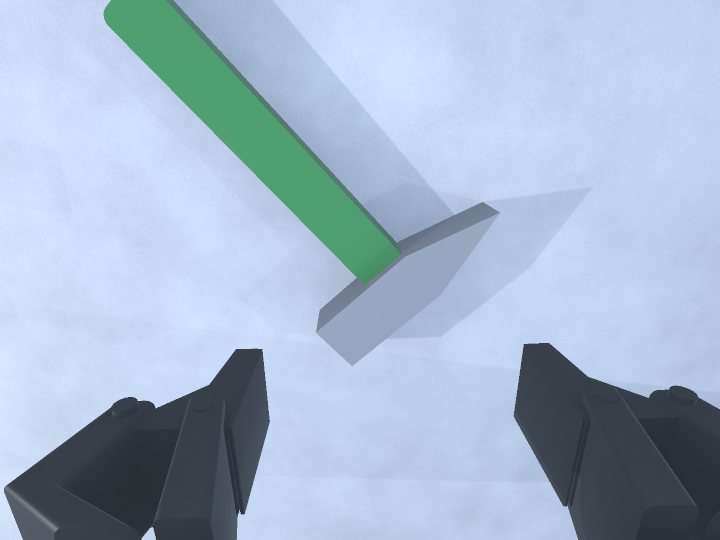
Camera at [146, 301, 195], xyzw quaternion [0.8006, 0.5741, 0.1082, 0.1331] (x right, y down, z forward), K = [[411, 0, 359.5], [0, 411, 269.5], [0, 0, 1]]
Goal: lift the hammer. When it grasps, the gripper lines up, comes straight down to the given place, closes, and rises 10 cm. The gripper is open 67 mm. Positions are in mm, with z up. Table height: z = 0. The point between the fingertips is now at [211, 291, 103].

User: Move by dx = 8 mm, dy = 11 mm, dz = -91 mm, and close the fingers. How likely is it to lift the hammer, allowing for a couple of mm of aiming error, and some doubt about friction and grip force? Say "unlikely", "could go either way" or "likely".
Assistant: could go either way

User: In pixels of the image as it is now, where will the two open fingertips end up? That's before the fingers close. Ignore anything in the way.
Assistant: [331, 278] and [470, 276]

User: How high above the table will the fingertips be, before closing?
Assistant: 12 mm

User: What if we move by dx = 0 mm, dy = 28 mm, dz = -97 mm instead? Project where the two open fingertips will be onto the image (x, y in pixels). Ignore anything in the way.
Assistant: [358, 248] and [497, 246]

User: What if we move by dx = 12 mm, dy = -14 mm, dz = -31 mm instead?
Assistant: [260, 370] and [452, 366]

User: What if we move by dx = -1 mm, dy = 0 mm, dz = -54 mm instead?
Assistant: [292, 299] and [464, 296]

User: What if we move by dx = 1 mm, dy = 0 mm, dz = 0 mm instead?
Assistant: [267, 389] and [518, 384]

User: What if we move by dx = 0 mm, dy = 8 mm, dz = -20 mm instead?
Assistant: [303, 339] and [519, 335]

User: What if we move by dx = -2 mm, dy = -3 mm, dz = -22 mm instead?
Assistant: [268, 340] and [480, 336]

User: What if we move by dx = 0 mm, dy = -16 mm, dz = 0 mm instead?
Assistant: [209, 403] and [459, 398]
